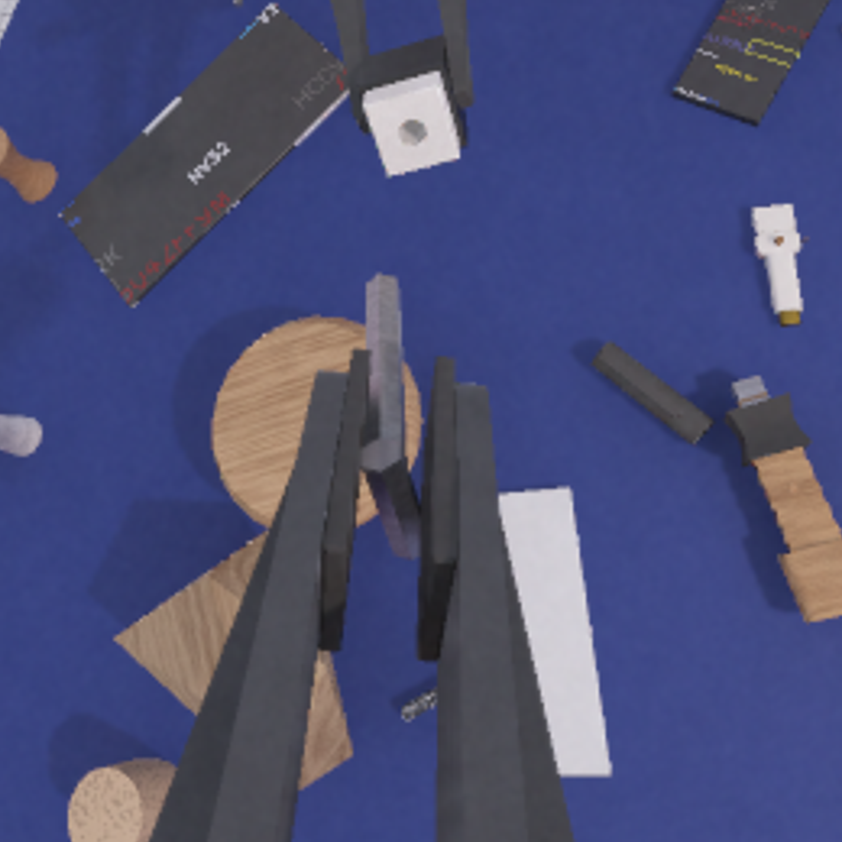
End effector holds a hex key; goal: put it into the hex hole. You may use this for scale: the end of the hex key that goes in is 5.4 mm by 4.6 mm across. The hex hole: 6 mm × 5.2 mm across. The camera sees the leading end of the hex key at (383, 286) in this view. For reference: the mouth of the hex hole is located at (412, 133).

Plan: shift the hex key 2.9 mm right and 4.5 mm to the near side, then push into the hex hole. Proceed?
No. Swing the hex key's rear end 4° left and 2° to the far side, pivoting on its tip. Twist it 4° counterclockwise, as seen from its rear end. Then make that move, and slide it straight in.
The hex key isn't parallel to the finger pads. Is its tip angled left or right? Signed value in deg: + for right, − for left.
-4
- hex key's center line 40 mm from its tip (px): (386, 480)
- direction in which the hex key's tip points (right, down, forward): [0.00, -0.56, 0.83]
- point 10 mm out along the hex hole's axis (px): (410, 156)
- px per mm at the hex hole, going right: 5.1
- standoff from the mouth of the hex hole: 45.7 mm
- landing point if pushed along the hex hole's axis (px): (396, 152)
